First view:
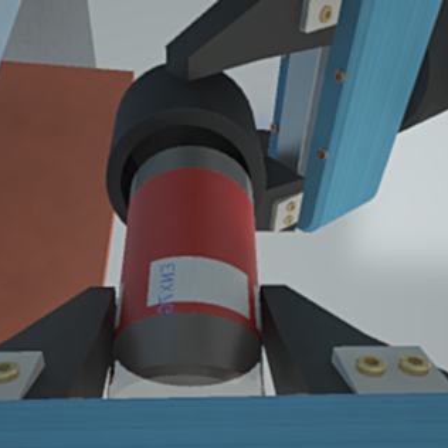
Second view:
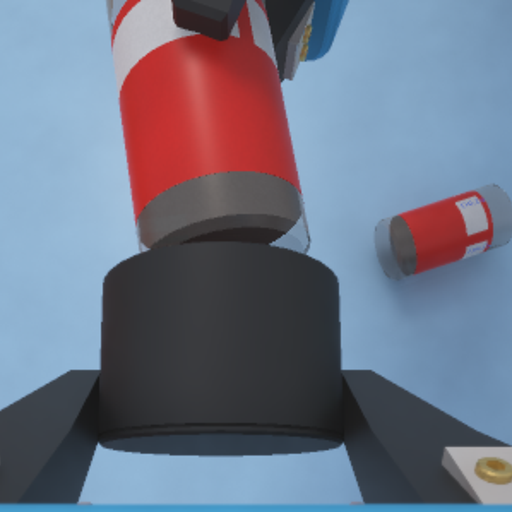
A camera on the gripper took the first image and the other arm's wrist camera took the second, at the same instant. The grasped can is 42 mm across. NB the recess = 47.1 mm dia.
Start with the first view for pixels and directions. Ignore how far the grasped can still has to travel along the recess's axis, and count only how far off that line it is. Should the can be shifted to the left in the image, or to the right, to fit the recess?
It should be shifted to the left.

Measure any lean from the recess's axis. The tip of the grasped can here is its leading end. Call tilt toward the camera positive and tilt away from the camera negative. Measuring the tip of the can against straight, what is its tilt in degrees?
+9°

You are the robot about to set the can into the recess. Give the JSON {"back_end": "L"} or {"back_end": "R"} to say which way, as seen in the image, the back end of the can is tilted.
{"back_end": "L"}

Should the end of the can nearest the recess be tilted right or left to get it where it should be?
left

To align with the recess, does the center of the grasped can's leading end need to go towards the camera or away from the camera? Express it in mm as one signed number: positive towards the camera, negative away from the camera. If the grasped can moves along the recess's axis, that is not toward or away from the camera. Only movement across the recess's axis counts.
-2
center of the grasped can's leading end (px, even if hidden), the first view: [191, 193]
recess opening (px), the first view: [186, 188]
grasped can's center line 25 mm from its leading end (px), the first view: [190, 247]
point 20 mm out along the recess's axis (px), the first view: [186, 222]
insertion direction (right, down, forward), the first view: [-0.03, -0.77, 0.64]
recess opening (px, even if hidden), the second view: [220, 291]
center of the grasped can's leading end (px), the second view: [227, 266]
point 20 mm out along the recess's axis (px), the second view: [220, 216]
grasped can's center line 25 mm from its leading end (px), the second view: [212, 175]
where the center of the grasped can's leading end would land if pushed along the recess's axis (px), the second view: [227, 288]
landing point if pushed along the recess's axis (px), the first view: [191, 184]

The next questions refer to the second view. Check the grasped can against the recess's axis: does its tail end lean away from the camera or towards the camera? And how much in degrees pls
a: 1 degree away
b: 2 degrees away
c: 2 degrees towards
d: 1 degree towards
b

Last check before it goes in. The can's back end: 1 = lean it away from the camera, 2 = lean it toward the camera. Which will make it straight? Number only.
2
